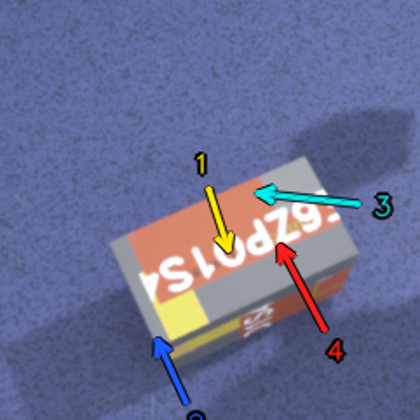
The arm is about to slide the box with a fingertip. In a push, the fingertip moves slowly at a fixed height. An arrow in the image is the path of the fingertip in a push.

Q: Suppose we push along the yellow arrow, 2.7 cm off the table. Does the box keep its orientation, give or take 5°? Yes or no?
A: Yes
